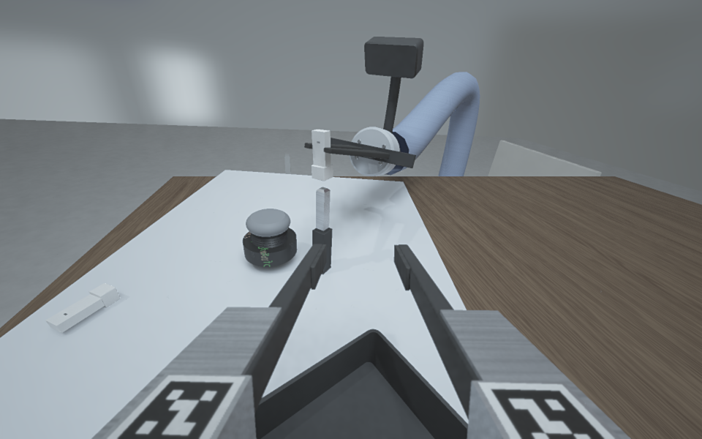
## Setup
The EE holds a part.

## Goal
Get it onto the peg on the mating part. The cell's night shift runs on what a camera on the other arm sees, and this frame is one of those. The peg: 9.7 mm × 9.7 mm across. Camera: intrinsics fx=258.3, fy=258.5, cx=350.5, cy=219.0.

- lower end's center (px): (322, 177)
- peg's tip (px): (323, 188)
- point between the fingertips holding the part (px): (316, 148)
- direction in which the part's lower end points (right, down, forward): [-0.02, 0.89, 0.46]
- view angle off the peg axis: 67.6°
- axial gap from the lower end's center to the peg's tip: 10.8 mm
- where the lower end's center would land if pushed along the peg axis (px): (322, 188)
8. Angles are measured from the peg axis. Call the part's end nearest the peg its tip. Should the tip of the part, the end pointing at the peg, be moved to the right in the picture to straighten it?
No
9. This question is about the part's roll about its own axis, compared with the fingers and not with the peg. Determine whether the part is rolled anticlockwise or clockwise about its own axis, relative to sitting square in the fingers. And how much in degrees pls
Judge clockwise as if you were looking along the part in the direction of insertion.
Can't tell exactly from this view: probably between 11.0° clockwise and 19.0° anticlockwise. I'd look again from closer, or from another side.
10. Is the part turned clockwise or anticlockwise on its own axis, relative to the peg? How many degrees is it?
Hard to tell from this view: somewhere between 27.0° clockwise and 4.0° anticlockwise. I'd look again from closer, or from another side.
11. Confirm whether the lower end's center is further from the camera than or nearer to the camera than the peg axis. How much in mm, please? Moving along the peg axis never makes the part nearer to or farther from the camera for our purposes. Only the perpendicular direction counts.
Can't tell exactly from this view: somewhere between 9.0 mm nearer and 2.0 mm further. I'd look again from closer, or from another side.
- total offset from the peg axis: 1.4 mm
